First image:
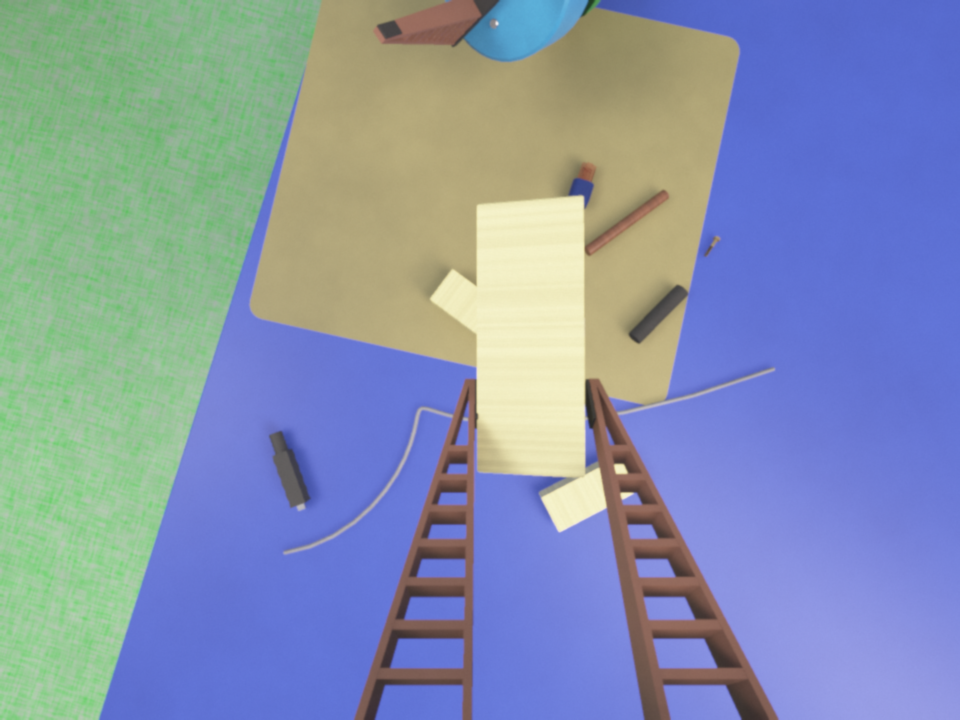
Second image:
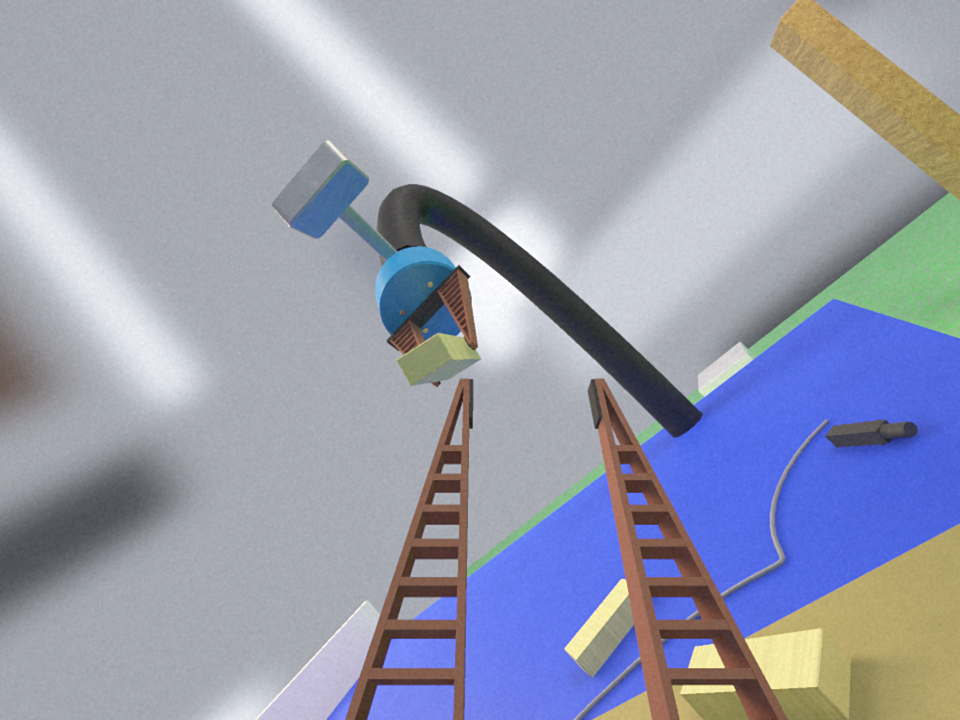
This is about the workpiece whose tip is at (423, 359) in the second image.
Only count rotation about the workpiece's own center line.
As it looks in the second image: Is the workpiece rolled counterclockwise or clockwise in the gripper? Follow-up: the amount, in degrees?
Clockwise, 13°
